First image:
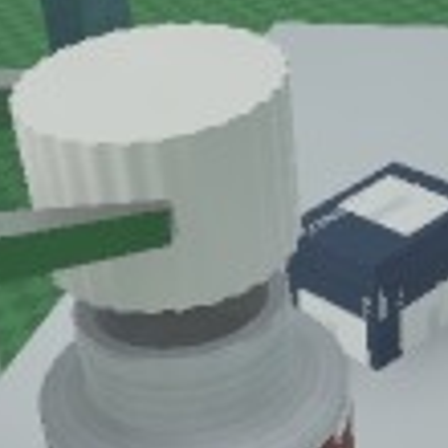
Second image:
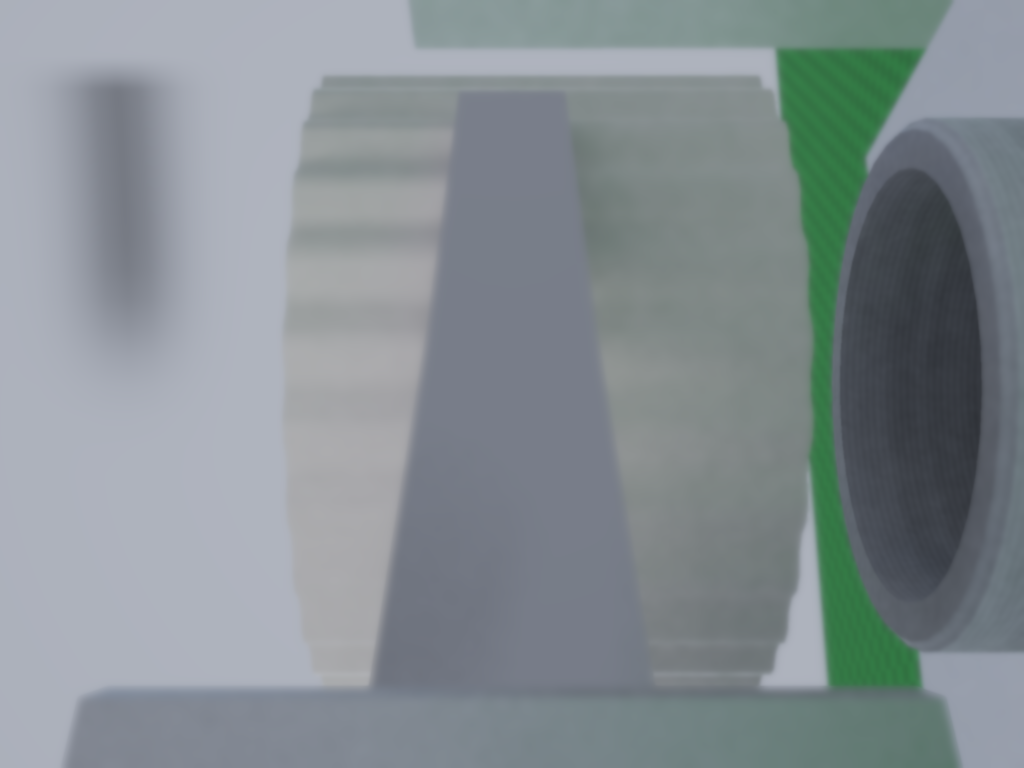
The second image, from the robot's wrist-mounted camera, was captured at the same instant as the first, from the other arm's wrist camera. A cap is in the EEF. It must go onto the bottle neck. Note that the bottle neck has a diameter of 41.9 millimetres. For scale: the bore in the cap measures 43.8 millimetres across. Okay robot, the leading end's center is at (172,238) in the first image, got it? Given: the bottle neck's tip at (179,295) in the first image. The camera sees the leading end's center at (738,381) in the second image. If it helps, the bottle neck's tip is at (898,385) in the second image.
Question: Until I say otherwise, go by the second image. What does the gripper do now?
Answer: It's lined up and straight, so slide it straight on.
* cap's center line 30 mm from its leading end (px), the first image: (149,88)
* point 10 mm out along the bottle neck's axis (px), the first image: (173,250)
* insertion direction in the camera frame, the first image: [0.12, 0.82, 0.57]
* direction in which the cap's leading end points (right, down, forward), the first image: [0.12, 0.81, 0.57]
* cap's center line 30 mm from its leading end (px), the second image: (363,381)
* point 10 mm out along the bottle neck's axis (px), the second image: (773,385)
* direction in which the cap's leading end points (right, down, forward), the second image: [1.00, 0.00, 0.00]
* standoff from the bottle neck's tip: 13 mm
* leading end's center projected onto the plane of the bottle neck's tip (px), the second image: (897,381)
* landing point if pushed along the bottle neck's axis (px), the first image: (181,295)
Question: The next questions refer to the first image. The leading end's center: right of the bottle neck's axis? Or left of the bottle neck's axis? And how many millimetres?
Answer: 0 mm
